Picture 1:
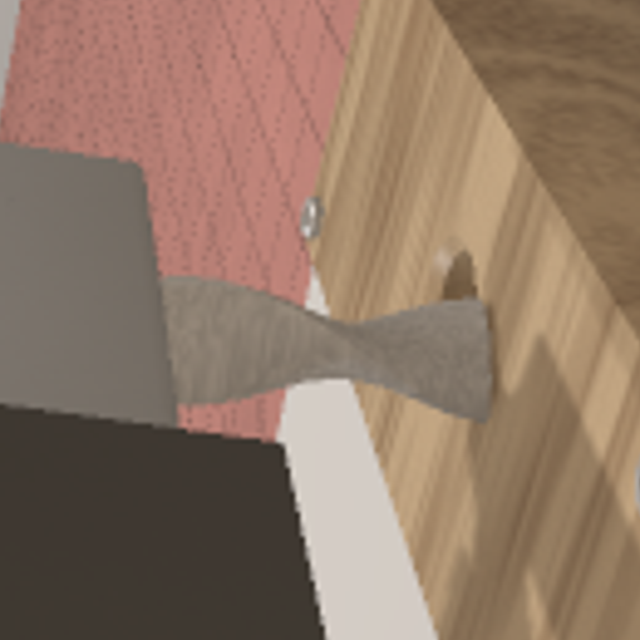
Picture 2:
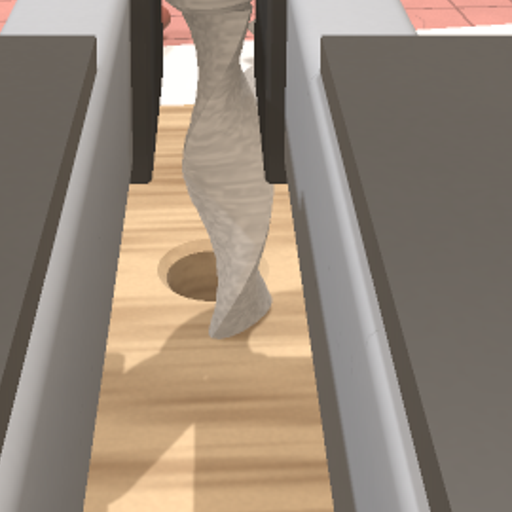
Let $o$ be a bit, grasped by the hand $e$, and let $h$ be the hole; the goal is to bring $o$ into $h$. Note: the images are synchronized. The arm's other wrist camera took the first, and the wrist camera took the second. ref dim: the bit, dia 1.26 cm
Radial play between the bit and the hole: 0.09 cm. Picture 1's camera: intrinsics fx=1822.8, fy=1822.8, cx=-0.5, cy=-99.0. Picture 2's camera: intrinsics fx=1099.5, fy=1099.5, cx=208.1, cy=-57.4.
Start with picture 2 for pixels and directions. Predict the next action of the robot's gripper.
Swing the bit's tail end 4.9° to the right, pivoting on its leading end. Move the bit 4 mm to the left and 13 mm further from the camera. Then push it straight in.
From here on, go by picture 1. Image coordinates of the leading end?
(481, 360)
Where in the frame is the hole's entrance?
(447, 316)
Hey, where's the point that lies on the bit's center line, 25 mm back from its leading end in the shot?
(232, 343)
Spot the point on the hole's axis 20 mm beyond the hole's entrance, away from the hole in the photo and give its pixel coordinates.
(265, 290)
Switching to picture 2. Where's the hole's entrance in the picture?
(213, 268)
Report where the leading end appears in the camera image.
(240, 315)
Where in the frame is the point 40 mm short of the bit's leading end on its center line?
(217, 56)
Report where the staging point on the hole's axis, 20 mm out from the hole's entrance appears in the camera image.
(213, 150)
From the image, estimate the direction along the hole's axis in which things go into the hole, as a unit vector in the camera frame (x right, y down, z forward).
[0.00, 0.96, 0.28]
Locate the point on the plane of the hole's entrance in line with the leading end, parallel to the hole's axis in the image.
(240, 319)
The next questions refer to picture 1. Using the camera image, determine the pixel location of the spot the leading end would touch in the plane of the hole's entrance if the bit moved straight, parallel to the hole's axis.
(487, 360)
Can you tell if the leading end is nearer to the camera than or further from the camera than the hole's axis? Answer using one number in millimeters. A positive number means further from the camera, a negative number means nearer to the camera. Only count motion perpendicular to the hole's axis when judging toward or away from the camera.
-13
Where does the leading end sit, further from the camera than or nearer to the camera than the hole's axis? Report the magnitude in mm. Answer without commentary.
Nearer, 13 mm
